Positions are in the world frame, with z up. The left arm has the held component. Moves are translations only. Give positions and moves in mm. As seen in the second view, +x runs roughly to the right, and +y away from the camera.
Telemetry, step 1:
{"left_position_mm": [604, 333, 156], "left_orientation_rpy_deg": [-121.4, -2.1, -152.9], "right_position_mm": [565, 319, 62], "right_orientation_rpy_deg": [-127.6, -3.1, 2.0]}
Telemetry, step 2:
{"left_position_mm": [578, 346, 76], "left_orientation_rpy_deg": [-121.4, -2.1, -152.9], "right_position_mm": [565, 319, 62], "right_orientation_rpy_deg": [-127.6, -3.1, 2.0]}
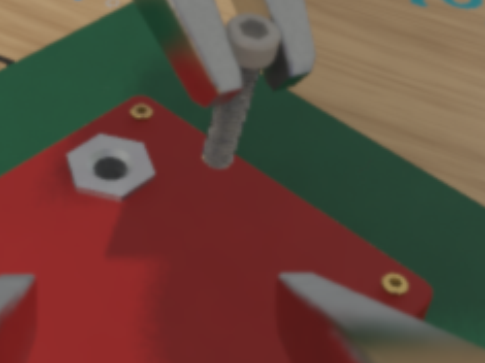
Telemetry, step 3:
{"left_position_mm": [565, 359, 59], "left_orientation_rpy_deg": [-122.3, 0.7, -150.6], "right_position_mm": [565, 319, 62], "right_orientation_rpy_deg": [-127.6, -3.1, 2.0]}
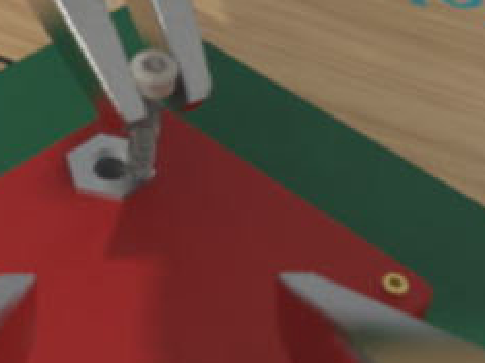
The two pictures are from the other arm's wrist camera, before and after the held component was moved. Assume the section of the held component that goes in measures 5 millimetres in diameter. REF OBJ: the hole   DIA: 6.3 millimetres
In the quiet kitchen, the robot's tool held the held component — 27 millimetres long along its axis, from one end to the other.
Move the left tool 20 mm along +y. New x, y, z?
[565, 379, 59]
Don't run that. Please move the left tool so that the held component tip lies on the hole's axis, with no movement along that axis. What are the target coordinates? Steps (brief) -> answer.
Now at [565, 359, 59]
Move by [-5, 2, 0]
x: 565 - 5 = 560
y: 359 + 2 = 361
z: 59 + 0 = 59
Answer: [560, 361, 59]
